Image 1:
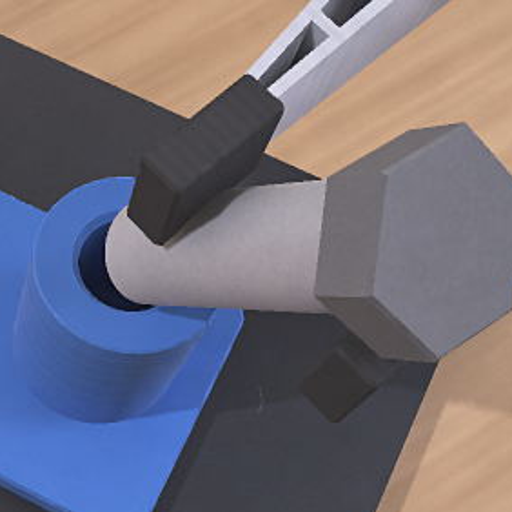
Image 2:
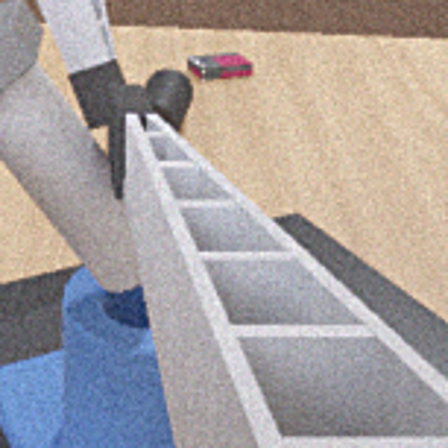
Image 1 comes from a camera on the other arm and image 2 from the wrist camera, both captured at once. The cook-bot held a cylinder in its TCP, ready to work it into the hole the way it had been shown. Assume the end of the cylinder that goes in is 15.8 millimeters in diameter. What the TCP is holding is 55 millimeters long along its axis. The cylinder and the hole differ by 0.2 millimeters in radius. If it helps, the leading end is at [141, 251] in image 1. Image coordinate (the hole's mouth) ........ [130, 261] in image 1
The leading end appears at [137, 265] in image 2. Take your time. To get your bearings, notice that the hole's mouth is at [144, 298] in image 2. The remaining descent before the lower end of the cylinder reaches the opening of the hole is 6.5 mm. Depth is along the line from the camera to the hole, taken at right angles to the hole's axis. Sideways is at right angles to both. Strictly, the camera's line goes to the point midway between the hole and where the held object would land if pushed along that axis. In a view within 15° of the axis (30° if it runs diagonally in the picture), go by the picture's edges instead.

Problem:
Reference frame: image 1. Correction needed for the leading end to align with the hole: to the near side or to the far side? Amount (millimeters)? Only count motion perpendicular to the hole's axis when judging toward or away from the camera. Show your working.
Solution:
Image 1: leading end at [141, 251], hole at [130, 261]
Image 2: leading end at [137, 265], hole at [144, 298]
Let g be the gap along the axis, d the offset away from image 1's camera, and s the offset to the right in image 1
s ≈ 0.9 mm
In image 1 it looks 2.0 mm out along the axis: 0.5 g + 0.87 d = 2.0
In image 2 it looks 5.7 mm out along the axis: 0.82 g - 0.48 d - 0.32 s = 5.7
Solving: g = 6.5 mm, d = -1.4 mm
Answer: Far side, 1.4 mm
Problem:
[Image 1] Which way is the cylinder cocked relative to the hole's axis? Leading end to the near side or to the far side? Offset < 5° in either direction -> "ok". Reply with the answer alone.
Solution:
Far side
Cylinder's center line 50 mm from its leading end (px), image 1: [411, 245]
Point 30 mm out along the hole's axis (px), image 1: [177, 154]
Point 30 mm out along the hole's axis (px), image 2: [150, 153]
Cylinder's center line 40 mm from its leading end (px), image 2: [15, 106]
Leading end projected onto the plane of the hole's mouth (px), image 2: [136, 295]
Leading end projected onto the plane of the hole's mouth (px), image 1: [133, 271]
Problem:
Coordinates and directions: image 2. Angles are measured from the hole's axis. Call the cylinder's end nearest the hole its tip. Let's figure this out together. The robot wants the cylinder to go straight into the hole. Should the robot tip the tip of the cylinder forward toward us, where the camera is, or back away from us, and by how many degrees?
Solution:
Forward toward us, 8 degrees.
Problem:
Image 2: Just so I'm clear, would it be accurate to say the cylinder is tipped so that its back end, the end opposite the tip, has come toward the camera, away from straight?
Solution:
Yes
